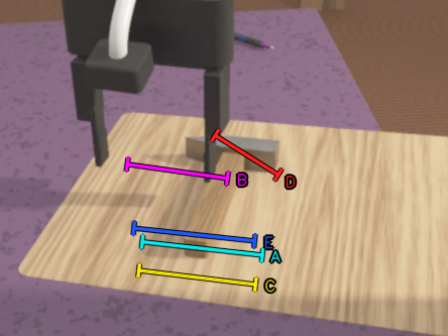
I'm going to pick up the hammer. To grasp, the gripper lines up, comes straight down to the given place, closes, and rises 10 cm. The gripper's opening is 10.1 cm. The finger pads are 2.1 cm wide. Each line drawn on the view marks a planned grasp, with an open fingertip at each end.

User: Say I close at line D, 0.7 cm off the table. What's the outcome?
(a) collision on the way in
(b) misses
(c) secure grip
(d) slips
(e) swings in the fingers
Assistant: c
